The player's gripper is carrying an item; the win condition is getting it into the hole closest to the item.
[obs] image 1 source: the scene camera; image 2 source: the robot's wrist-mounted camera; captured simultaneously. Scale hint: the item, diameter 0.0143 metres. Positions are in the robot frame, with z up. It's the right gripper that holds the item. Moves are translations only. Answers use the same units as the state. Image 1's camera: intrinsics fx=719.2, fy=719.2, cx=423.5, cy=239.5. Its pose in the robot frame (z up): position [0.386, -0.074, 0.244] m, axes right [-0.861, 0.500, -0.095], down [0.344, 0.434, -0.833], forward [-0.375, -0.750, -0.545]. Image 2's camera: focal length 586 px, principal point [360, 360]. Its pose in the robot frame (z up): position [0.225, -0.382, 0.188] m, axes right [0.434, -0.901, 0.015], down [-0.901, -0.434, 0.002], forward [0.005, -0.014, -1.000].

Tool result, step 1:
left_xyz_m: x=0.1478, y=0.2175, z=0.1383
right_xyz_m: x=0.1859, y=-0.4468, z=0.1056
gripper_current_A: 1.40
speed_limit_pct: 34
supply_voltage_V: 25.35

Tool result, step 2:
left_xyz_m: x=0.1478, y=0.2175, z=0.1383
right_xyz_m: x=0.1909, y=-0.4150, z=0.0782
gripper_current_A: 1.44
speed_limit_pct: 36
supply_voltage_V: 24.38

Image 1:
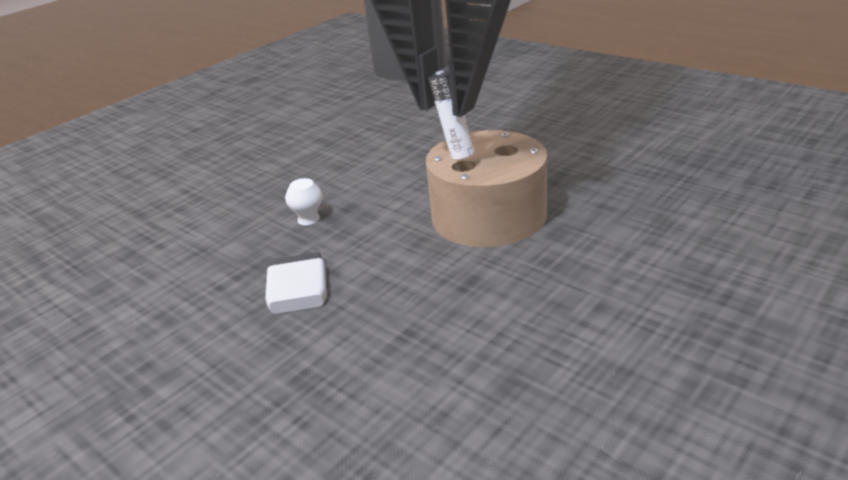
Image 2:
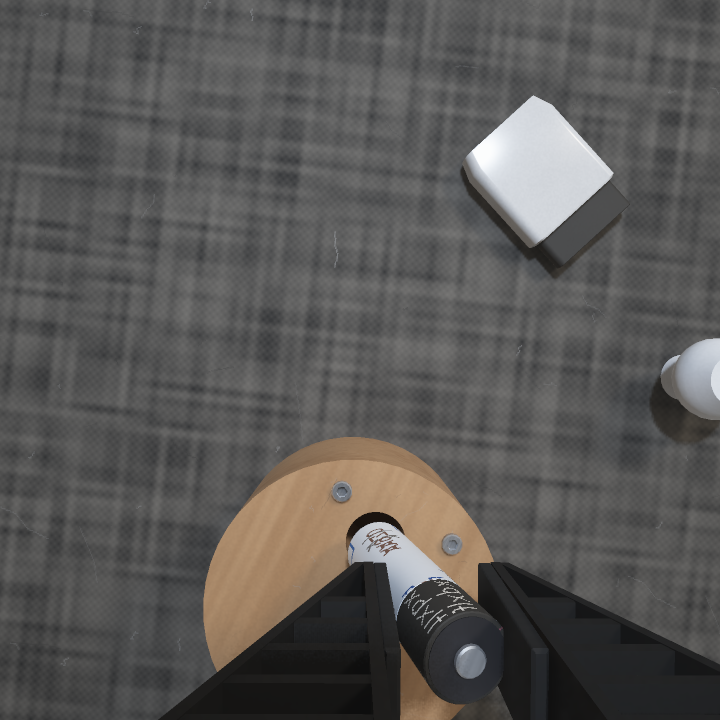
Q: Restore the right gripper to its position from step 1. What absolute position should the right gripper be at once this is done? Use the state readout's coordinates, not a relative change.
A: x=0.1859, y=-0.4468, z=0.1056

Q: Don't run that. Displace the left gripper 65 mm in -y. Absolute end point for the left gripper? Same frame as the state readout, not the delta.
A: x=0.1478, y=0.1525, z=0.1383
